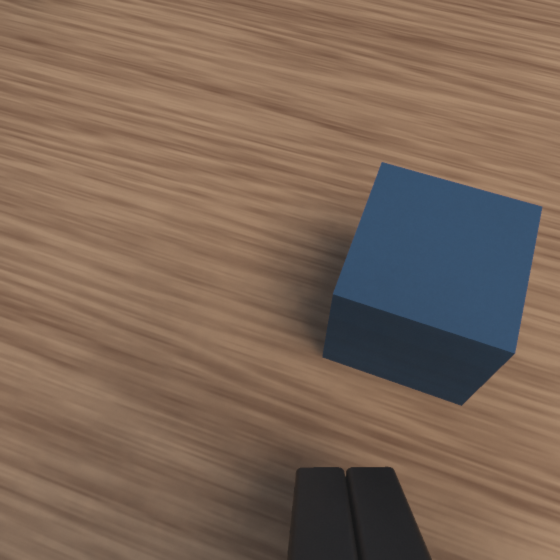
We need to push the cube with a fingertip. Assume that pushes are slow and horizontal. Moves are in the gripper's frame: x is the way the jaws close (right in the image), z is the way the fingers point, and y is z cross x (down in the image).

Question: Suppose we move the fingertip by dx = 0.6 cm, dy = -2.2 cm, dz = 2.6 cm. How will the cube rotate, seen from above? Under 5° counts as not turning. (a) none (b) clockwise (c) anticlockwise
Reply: b
